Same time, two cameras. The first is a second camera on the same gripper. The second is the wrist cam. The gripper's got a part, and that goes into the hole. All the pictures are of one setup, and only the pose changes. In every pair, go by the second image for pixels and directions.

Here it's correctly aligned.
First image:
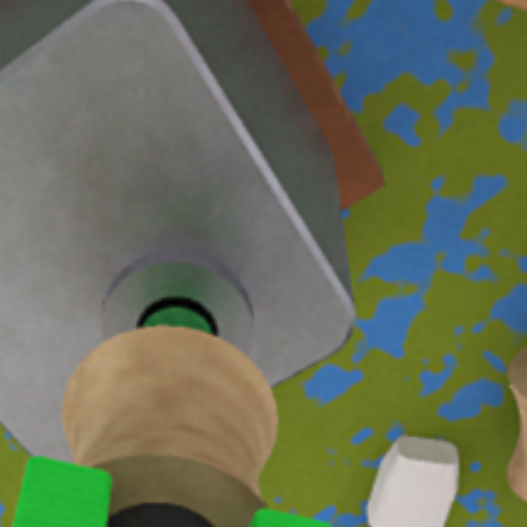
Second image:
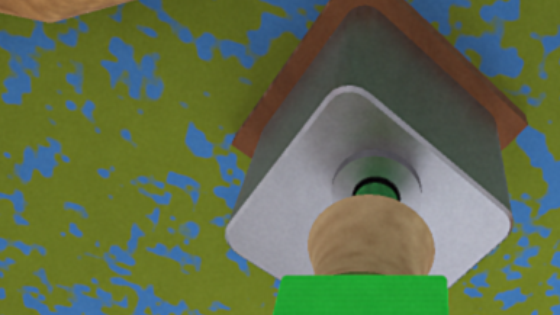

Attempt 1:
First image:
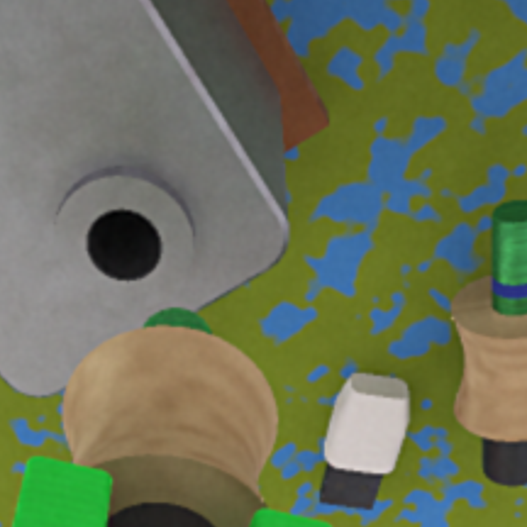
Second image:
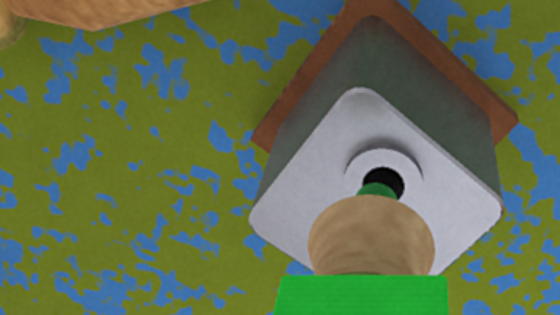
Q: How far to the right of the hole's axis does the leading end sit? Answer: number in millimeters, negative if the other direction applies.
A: -1.3
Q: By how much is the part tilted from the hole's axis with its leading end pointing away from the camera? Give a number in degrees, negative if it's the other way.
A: 0
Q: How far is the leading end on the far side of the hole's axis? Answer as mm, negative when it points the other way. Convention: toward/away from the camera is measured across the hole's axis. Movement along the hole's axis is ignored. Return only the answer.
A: -8.1
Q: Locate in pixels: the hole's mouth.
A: x=383, y=186
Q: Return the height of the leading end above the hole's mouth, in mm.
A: 20.6 mm

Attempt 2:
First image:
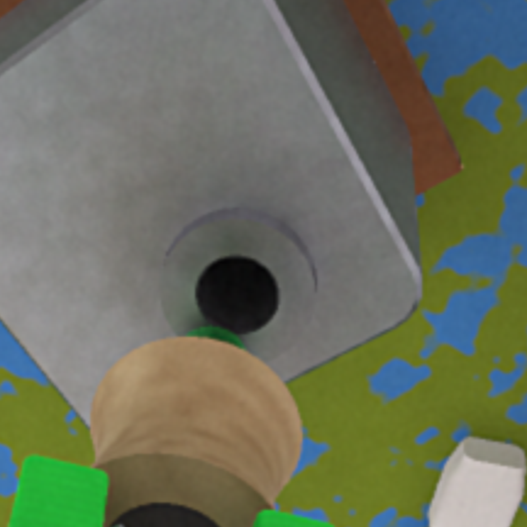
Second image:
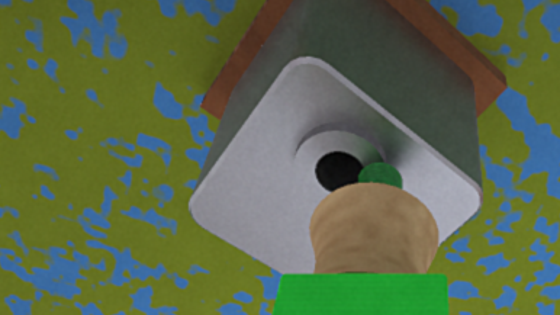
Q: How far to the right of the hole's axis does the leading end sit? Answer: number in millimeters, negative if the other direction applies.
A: +8.3
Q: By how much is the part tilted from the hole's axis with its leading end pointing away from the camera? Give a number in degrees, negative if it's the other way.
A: -1
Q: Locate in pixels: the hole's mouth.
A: x=340, y=173
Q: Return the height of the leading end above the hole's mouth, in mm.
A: 1.4 mm

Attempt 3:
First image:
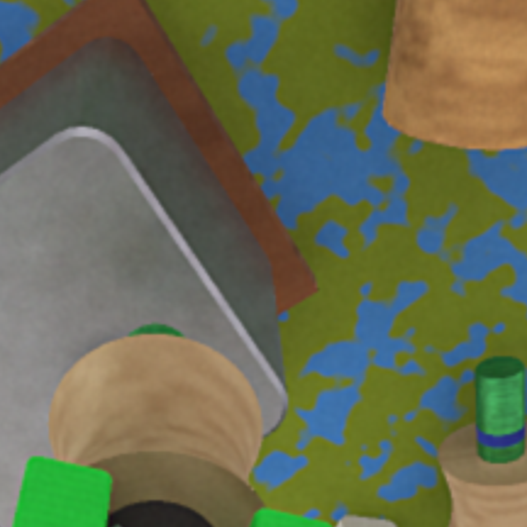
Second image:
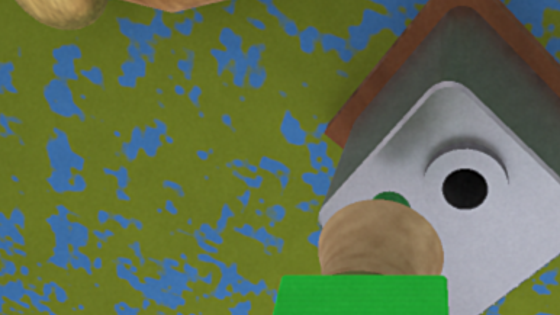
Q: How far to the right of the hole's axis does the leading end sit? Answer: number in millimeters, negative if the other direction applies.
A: -15.2
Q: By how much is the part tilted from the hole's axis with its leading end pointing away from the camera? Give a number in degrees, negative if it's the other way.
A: +3
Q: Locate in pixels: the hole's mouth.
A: x=465, y=189
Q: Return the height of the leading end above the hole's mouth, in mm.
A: 10.7 mm
